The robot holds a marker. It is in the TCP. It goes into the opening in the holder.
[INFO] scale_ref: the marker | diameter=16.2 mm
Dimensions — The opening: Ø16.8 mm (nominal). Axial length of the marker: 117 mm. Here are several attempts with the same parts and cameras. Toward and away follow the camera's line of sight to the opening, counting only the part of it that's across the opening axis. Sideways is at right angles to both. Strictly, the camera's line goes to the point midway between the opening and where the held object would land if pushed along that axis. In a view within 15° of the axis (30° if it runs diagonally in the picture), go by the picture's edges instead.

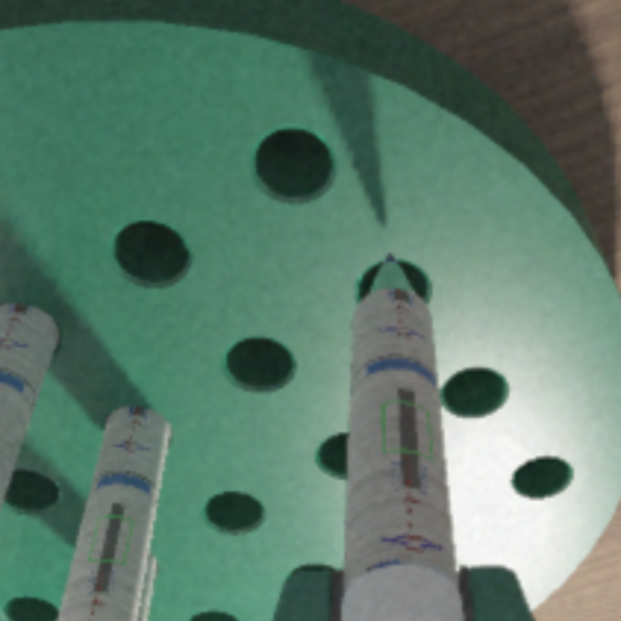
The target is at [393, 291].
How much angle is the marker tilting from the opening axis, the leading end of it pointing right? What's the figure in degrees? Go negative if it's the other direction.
2

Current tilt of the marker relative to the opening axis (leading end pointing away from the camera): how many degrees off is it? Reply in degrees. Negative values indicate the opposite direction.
7

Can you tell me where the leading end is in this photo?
[390, 256]

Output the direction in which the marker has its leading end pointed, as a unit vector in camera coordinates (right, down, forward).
[-0.04, -0.55, 0.83]

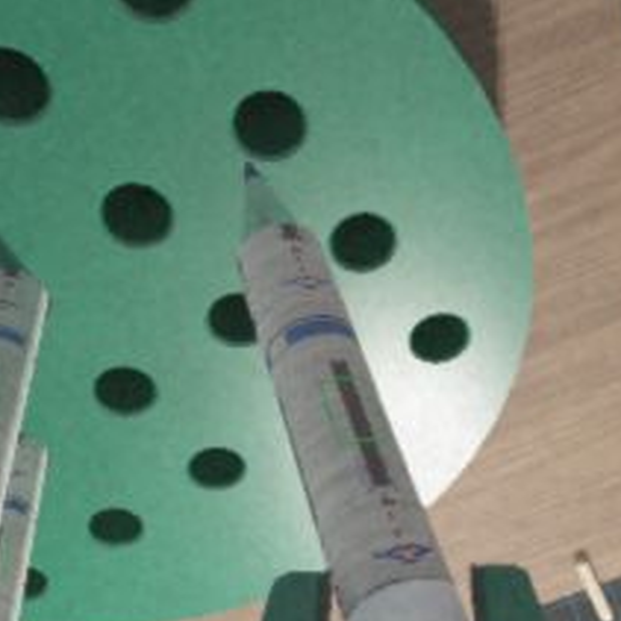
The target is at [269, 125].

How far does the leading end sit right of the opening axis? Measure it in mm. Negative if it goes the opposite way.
-5.4

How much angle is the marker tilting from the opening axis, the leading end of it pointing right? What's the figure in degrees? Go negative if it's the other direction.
-9

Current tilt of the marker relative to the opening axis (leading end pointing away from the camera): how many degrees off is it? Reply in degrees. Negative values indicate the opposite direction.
-8

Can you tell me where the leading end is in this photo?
[248, 164]

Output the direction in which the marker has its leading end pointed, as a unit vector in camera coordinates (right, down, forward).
[-0.31, -0.71, 0.63]

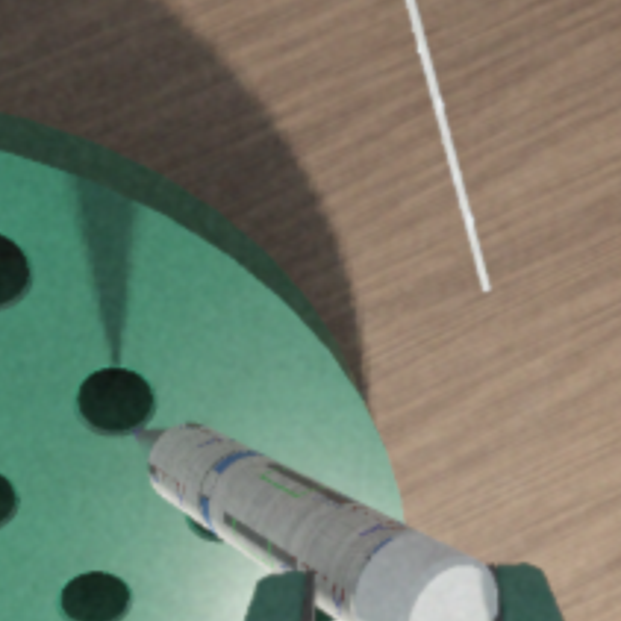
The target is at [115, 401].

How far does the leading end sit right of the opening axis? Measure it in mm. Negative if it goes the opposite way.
4.7

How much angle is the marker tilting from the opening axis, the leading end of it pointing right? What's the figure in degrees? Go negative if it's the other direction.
-19

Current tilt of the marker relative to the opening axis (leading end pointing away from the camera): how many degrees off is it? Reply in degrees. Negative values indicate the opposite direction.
17

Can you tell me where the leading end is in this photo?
[135, 431]

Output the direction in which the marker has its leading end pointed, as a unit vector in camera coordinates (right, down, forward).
[-0.58, -0.16, 0.80]

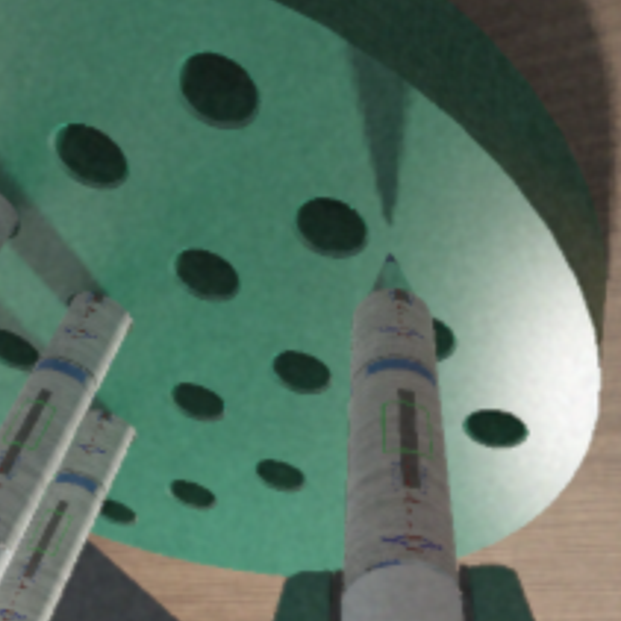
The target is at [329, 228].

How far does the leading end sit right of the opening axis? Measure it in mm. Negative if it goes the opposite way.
15.1

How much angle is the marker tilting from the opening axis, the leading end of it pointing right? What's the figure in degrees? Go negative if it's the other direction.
-7

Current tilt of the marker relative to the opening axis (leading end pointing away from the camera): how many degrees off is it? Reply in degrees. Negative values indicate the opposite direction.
20

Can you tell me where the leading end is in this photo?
[390, 256]

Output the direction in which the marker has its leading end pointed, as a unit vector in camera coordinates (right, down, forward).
[-0.04, -0.55, 0.83]

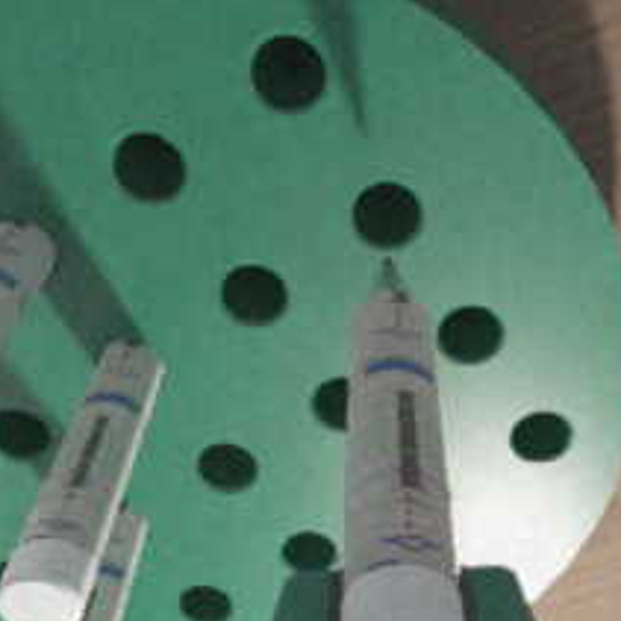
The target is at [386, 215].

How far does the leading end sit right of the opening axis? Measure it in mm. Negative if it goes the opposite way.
0.1

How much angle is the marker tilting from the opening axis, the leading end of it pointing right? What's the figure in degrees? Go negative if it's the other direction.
0

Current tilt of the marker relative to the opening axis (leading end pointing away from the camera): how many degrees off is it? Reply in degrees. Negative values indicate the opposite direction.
0

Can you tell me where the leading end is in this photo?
[388, 259]

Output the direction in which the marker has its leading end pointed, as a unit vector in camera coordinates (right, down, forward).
[-0.04, -0.54, 0.84]

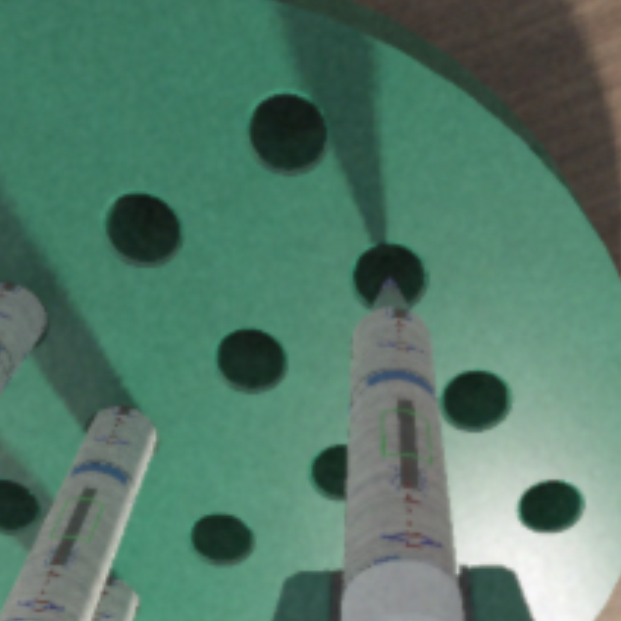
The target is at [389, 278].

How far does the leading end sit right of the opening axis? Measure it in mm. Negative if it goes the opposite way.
0.0

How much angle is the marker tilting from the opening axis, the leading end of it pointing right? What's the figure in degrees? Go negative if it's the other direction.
0

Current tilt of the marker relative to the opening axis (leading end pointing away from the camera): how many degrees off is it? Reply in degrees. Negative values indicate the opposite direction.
0

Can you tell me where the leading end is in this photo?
[389, 281]

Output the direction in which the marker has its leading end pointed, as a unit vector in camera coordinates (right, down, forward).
[-0.04, -0.50, 0.87]

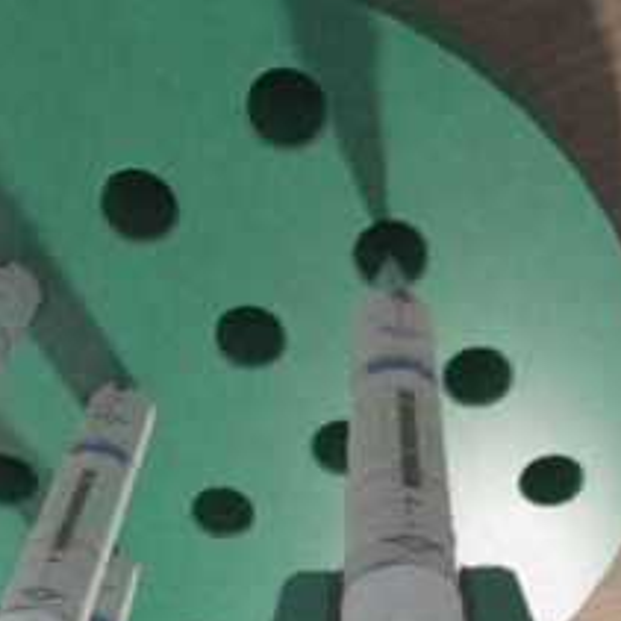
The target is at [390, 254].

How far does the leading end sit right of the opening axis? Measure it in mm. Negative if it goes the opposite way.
0.0

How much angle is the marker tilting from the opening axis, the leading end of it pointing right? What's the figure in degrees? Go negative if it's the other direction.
0

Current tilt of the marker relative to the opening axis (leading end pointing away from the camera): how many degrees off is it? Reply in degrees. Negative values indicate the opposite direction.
0

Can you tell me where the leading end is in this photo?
[390, 256]

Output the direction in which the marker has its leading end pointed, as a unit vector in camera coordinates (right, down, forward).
[-0.04, -0.55, 0.83]

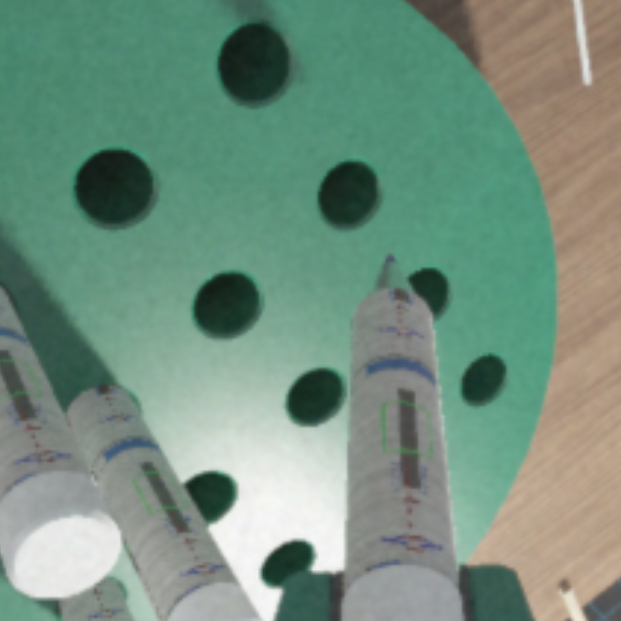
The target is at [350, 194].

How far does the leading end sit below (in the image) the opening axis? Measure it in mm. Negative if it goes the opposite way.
6.2

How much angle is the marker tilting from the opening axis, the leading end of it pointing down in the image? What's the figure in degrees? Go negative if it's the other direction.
-20

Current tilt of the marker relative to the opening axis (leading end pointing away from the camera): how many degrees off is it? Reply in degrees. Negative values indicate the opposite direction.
21

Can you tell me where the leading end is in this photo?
[390, 256]

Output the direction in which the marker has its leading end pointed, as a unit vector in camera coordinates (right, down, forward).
[-0.04, -0.55, 0.83]
